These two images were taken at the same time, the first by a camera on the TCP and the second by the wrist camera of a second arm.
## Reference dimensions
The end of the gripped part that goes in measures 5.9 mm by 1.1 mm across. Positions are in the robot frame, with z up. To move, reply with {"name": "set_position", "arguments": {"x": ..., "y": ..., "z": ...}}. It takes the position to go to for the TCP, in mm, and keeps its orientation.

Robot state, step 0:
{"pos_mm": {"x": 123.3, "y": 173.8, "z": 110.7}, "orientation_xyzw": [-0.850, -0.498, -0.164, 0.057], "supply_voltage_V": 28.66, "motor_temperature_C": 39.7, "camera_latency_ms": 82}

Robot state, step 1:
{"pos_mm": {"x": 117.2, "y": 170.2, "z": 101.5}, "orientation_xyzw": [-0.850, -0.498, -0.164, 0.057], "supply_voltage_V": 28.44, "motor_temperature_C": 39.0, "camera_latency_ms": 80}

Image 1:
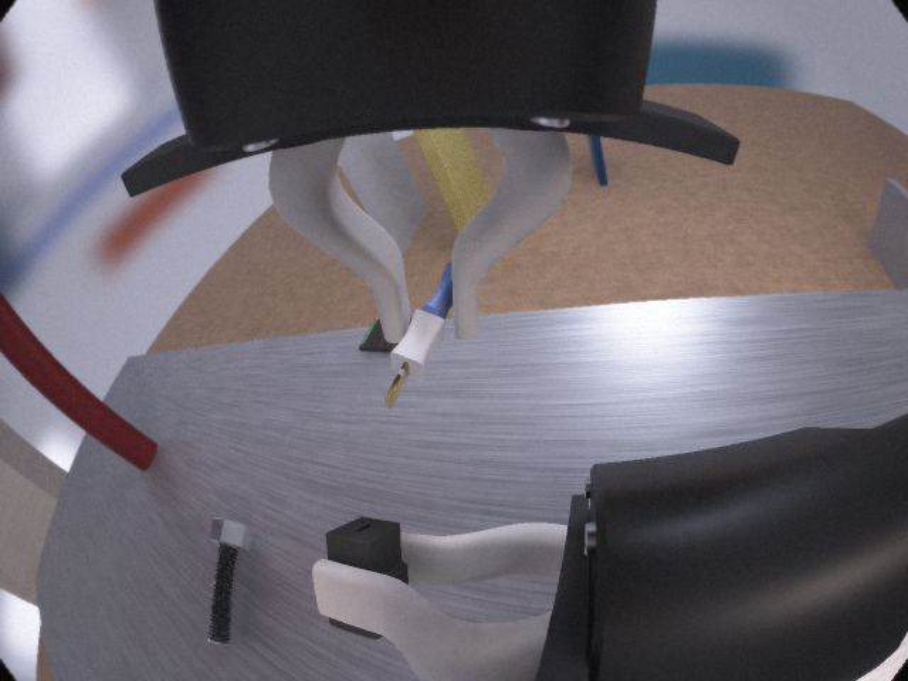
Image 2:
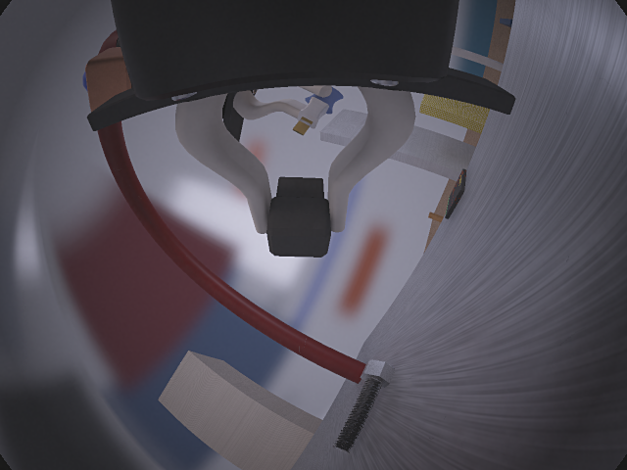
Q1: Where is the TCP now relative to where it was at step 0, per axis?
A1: {"x": -6.1, "y": -3.6, "z": -9.2}
